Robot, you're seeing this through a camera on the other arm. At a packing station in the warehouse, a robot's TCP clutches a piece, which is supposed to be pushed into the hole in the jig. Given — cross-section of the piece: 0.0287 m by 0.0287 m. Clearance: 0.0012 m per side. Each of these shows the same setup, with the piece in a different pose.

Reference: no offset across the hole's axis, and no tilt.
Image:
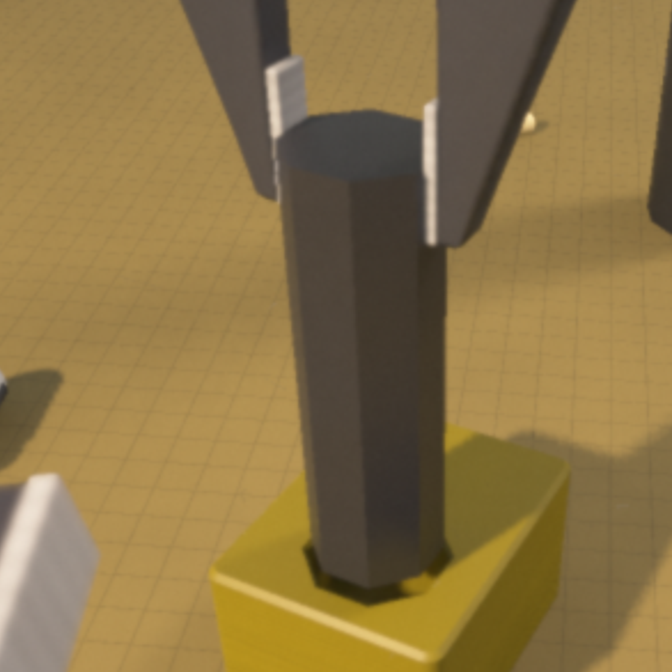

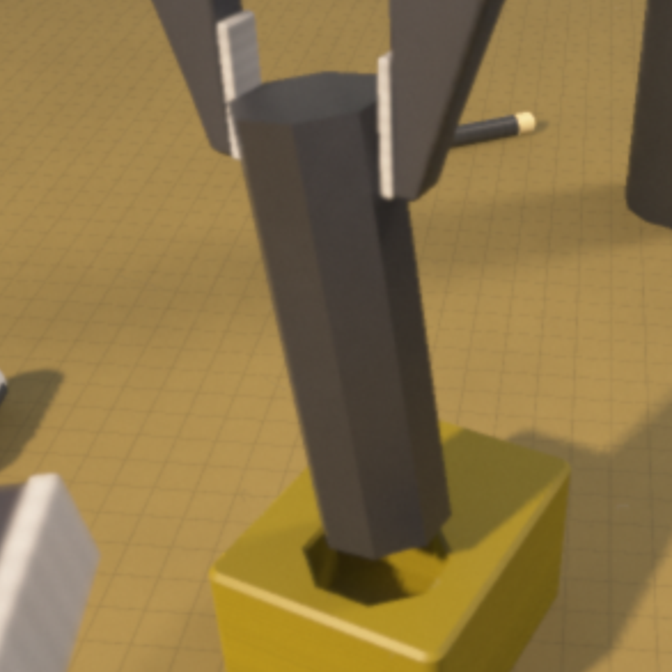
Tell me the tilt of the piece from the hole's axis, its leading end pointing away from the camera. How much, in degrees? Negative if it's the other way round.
-5

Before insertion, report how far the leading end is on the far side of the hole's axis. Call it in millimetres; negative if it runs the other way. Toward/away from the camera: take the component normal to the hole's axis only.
3

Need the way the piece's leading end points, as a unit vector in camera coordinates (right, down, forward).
[0.09, 0.80, 0.60]

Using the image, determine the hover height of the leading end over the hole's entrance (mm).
8 mm

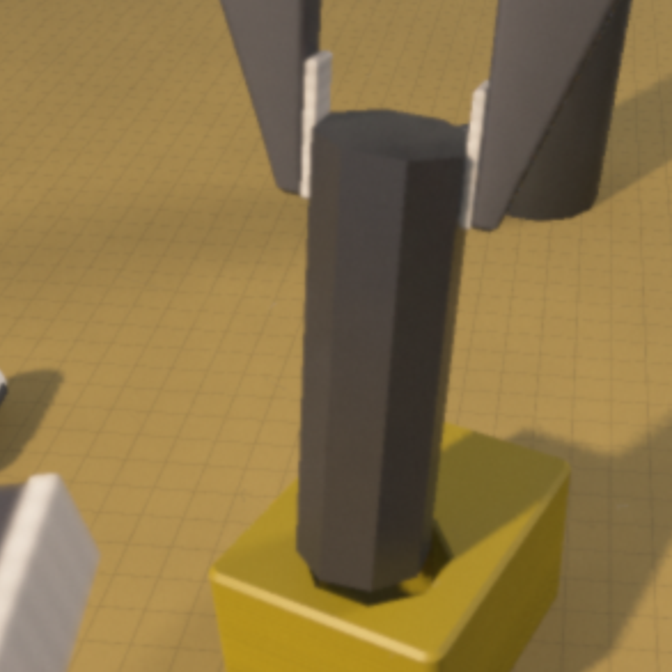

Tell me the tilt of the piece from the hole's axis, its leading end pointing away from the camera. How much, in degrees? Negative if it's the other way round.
-6

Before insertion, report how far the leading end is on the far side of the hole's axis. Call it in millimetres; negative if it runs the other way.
-1

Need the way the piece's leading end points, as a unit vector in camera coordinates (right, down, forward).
[-0.12, 0.82, 0.56]

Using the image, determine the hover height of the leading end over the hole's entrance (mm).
2 mm

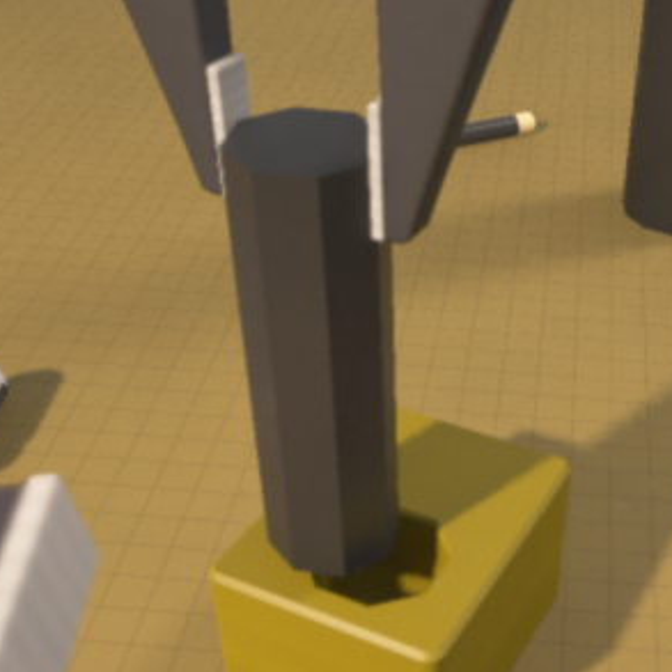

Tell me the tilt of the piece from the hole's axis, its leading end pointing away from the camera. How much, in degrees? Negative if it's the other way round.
0

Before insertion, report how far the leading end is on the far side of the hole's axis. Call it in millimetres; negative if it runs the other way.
6

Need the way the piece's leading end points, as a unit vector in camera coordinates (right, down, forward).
[-0.03, 0.75, 0.66]

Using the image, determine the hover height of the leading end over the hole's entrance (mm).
2 mm
